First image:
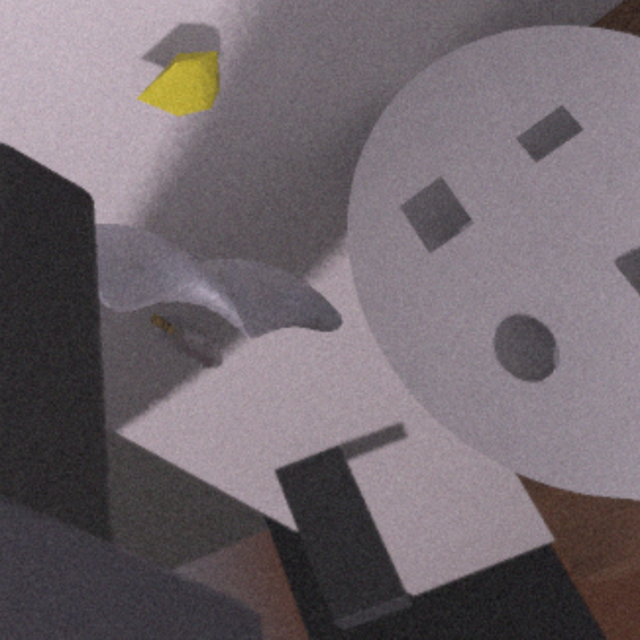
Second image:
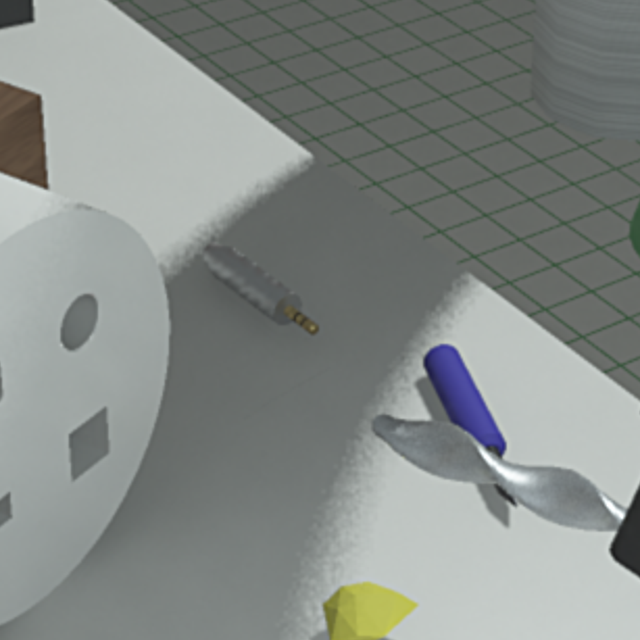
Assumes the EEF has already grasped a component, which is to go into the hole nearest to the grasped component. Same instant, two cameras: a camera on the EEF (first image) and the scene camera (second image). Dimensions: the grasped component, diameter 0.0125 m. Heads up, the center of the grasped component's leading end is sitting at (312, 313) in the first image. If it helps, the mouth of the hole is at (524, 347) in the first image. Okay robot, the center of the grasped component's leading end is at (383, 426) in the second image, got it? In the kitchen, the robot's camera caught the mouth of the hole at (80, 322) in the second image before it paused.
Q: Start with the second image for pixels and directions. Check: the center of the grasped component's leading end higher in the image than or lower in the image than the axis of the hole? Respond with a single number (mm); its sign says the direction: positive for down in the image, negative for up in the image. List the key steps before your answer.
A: Leading end at (383, 426), hole at (80, 322)
Gap along the axis ≈ 88.3 mm
Pushed straight in, it lands at (79, 307)
Its miss has a component of 13.9 px up in the image
Scale that way ≈ 4.13 px/mm
Offset = 13.9 / 4.13 = 3.4 mm
Answer: -3.4
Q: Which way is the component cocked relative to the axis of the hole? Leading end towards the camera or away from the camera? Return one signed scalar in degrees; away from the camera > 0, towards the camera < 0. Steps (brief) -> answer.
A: Leading end at (383, 426)
50 mm back along its center line: (574, 500)
If it were straight, that would be at (574, 500)
The difference has a component of 0.0 px away from the camera
At about 1.65 px/mm, that's 0.0 / 1.65 = 0.0 mm
Its tail end leans asin(0.0 / 50) = 0° that way
Answer: 0
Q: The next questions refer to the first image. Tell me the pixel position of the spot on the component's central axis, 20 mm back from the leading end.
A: (241, 296)
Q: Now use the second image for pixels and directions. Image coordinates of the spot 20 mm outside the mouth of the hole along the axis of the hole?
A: (146, 348)
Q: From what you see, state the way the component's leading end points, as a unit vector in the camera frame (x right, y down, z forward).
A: [-0.86, -0.30, 0.40]
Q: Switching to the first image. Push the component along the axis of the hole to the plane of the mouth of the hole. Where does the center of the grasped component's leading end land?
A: (537, 366)
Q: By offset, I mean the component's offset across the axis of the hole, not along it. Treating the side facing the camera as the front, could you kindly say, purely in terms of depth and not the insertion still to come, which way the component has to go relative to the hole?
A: Toward the back
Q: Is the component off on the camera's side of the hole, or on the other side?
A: the camera's side
